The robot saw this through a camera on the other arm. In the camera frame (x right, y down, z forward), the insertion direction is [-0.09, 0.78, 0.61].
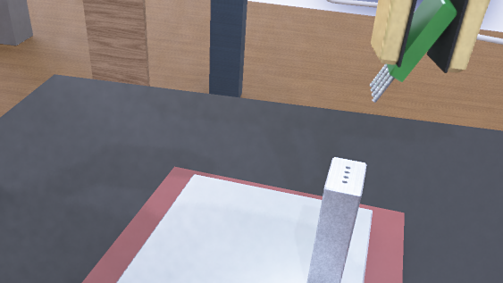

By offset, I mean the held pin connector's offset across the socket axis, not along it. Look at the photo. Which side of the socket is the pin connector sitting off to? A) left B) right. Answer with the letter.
B

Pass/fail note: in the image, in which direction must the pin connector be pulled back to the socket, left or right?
Left

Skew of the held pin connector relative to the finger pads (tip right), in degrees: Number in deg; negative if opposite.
-24

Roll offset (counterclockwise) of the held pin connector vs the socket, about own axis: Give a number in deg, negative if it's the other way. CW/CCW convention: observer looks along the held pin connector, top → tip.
10

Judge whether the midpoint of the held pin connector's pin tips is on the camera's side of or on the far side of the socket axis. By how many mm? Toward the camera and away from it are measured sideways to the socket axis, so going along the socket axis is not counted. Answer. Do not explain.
0 mm
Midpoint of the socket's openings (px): (346, 174)
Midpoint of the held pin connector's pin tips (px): (372, 93)
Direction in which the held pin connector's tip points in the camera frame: [-0.50, 0.62, 0.60]
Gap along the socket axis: 21 mm
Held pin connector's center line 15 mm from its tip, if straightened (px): (387, 24)
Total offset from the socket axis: 2 mm
